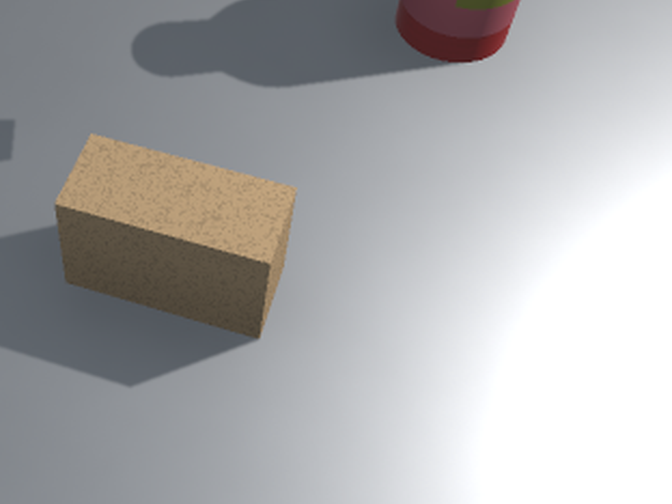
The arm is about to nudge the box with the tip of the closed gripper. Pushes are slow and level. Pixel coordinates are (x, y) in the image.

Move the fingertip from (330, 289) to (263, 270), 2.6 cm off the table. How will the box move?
It slides along with almost no turn.
